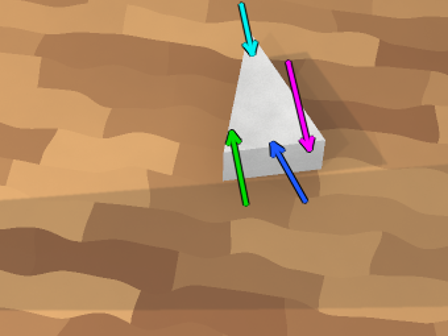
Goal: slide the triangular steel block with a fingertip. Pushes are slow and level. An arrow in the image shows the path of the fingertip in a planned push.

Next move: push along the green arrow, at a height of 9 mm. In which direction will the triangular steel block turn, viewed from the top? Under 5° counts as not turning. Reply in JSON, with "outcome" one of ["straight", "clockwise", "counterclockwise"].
{"outcome": "clockwise"}
